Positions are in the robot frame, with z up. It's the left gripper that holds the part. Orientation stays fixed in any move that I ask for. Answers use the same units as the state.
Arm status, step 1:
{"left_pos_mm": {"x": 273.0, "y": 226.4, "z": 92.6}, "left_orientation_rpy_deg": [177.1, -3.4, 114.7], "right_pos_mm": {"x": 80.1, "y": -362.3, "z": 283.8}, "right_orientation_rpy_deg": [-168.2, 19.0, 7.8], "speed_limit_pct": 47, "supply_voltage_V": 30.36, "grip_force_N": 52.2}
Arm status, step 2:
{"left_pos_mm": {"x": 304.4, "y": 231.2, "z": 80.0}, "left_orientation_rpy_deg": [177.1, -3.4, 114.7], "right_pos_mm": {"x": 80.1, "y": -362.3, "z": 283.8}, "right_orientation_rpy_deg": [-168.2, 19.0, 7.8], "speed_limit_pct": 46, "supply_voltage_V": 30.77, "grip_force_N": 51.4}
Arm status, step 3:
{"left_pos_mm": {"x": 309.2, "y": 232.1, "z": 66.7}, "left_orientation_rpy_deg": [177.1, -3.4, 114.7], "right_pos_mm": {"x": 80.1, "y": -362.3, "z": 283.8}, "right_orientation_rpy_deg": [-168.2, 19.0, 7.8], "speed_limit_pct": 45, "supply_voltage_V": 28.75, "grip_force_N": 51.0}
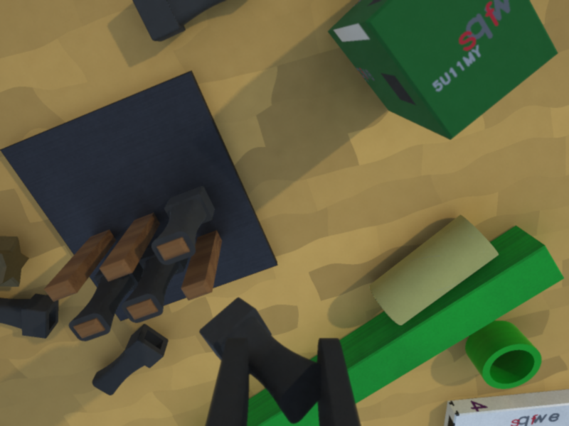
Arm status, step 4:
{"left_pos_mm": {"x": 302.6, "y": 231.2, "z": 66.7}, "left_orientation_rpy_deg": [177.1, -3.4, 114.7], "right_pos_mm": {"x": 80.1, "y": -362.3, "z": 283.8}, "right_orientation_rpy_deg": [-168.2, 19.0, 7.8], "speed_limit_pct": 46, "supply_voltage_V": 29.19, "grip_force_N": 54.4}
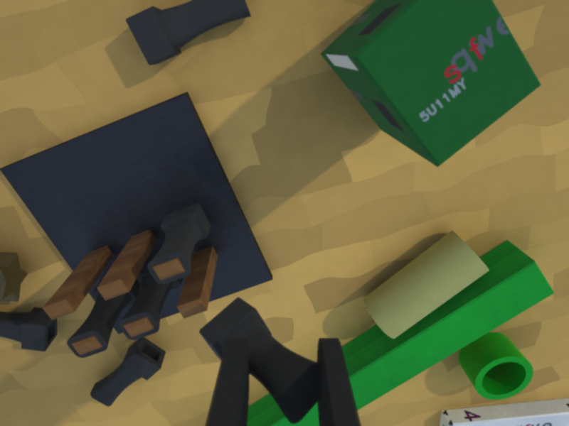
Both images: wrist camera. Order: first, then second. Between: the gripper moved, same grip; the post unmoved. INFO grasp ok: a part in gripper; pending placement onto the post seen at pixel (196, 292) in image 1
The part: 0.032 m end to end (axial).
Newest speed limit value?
46%
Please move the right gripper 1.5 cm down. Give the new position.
{"x": 80.1, "y": -362.3, "z": 268.8}
